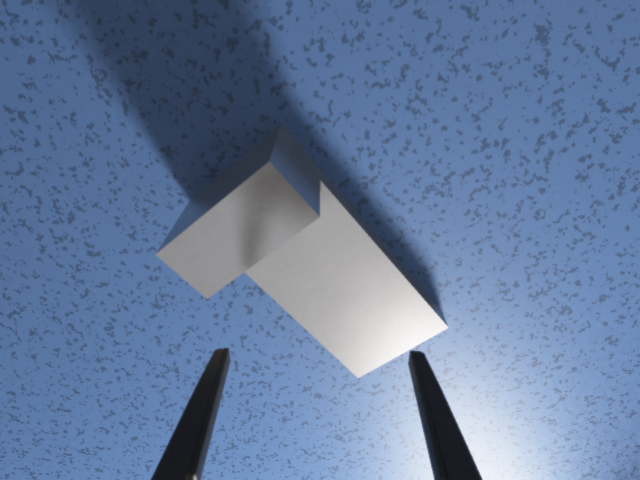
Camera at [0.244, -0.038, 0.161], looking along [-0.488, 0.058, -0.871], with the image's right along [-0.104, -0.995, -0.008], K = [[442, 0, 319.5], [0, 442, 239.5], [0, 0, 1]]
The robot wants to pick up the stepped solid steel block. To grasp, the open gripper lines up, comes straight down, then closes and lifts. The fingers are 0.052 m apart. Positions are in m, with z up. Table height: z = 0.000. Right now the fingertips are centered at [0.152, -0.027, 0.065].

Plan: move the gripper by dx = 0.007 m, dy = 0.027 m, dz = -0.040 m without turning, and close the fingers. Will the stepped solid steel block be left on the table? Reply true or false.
true

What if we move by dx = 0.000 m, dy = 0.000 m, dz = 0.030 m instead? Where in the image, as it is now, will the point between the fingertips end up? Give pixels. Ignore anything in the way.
[318, 446]

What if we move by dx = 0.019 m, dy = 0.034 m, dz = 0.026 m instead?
[159, 384]
